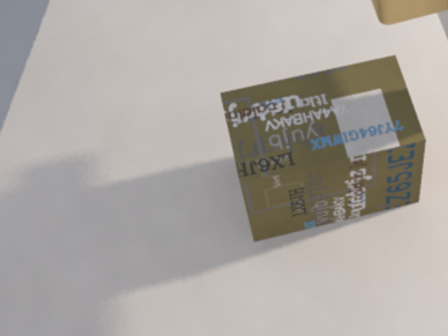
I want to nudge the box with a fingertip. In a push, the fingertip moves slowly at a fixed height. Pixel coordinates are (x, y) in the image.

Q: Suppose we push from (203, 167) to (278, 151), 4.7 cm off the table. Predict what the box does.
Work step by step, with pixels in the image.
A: In the image, it goes mostly right.
The center of mass is at (323, 149). Projected to the push's height, it's at (323, 142).
The push's line passes through the center of mass.
Pushing right, through the center of mass, slides it with almost no turn.
Answer: It slides along with almost no turn.
